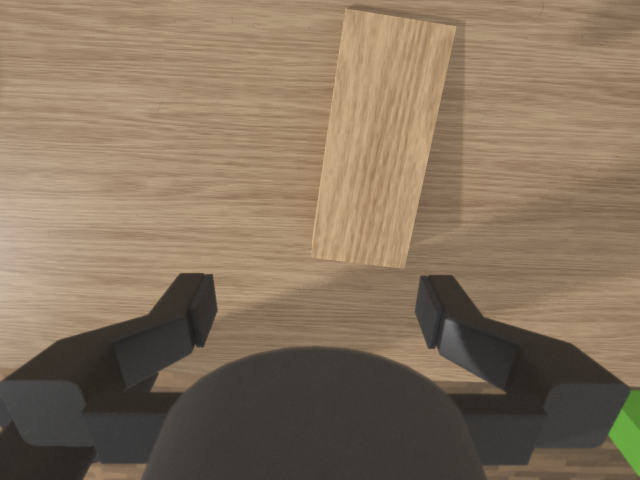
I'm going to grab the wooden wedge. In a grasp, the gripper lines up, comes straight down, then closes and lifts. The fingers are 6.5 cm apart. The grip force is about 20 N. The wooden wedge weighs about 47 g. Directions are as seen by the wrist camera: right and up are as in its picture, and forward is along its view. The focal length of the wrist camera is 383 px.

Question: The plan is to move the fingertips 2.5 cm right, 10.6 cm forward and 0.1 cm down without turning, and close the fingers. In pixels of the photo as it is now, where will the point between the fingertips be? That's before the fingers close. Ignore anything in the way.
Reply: (359, 270)

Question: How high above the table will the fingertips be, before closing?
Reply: 0.8 cm

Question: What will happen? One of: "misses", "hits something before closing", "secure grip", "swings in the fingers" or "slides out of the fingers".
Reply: misses

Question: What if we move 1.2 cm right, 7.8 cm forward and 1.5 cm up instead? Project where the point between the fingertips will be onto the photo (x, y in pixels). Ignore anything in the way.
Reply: (340, 243)

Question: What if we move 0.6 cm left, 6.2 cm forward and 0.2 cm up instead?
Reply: (306, 270)

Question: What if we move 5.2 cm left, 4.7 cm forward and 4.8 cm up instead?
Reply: (199, 169)

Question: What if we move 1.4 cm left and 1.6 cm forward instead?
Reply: (279, 285)
